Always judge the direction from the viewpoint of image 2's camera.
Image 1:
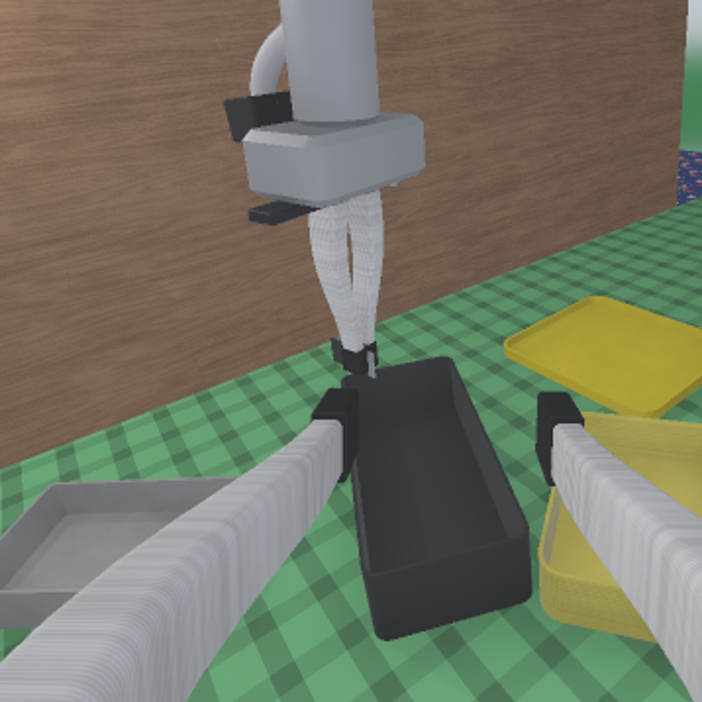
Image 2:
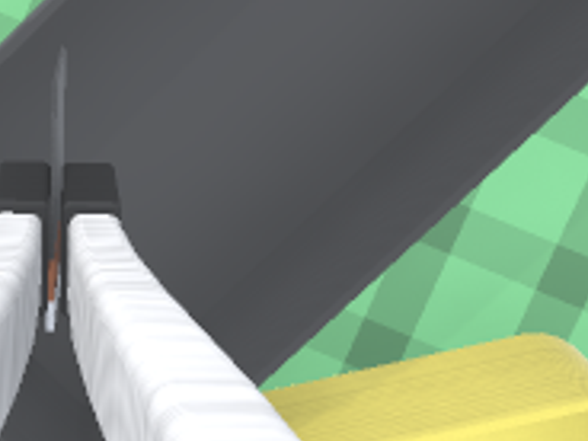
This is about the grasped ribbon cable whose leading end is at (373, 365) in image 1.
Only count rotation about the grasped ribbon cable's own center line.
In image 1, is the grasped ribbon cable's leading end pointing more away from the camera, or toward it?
Toward
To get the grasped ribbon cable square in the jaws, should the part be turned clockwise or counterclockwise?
Counterclockwise
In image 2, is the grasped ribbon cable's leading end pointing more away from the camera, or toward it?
Away
